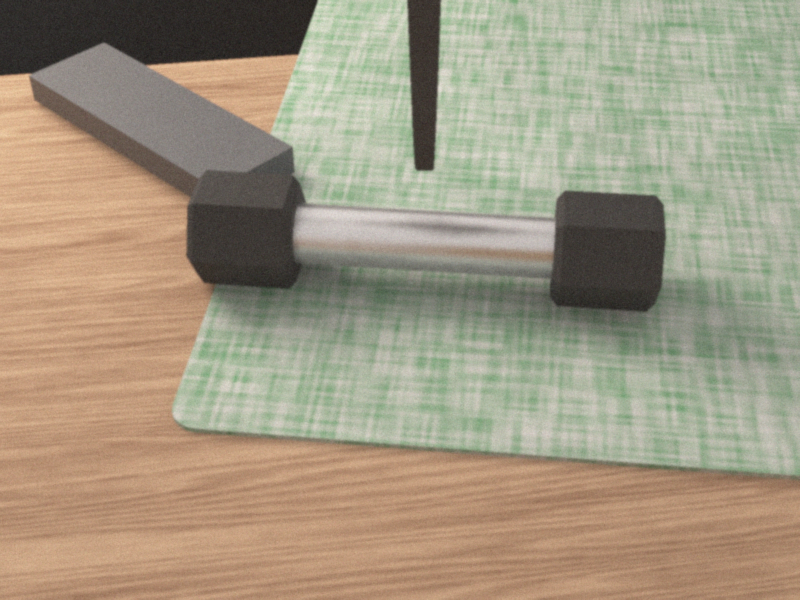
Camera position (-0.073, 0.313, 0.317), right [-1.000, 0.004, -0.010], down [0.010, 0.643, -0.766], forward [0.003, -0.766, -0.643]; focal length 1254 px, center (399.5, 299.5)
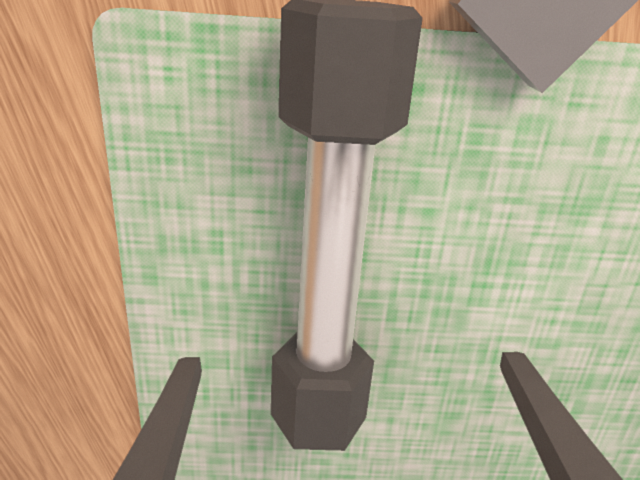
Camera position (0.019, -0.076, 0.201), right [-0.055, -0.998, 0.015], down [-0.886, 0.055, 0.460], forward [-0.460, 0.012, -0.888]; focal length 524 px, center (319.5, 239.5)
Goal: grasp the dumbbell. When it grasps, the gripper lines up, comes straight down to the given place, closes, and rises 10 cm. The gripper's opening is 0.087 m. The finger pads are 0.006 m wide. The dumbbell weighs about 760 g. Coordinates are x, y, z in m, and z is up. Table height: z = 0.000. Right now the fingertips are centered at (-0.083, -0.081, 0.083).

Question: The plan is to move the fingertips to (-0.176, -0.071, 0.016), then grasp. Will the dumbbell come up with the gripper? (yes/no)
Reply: no

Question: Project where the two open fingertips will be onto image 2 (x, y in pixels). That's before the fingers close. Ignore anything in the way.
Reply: (236, 423) and (415, 419)

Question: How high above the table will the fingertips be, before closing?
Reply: 0.016 m
